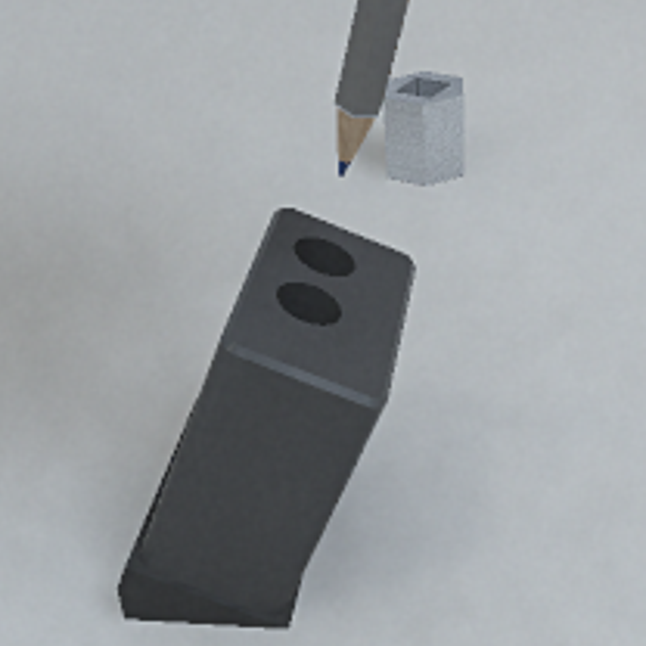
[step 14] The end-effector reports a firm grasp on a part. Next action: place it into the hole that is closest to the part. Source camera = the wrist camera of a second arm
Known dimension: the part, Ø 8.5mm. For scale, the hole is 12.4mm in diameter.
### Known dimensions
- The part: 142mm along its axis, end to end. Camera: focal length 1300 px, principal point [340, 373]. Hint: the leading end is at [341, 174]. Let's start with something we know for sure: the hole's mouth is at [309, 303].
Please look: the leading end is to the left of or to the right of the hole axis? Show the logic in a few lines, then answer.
Leading end at [341, 174], hole at [309, 303]
Gap along the axis ≈ 25.5 mm
Pushed straight in, it lands at [292, 293]
Its miss has a component of 18.9 px to the left
Scale that way ≈ 5.59 px/mm
Offset = 18.9 / 5.59 = 3.4 mm
=> left
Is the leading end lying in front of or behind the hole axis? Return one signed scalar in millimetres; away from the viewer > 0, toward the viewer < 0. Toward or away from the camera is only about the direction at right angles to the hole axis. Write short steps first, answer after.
Leading end at [341, 174], hole at [309, 303]
Gap along the axis ≈ 25.5 mm
Pushed straight in, it lands at [292, 293]
Its miss has a component of 2.7 px away from the viewer
Scale that way ≈ 2.99 px/mm
Offset = 2.7 / 2.99 = 0.9 mm
=> 0.9
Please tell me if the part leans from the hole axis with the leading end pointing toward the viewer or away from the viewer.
away
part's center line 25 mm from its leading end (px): [372, 48]
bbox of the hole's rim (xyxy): [276, 281, 341, 325]
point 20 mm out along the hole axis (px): [347, 211]
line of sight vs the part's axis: 53°
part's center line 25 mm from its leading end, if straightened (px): [395, 41]
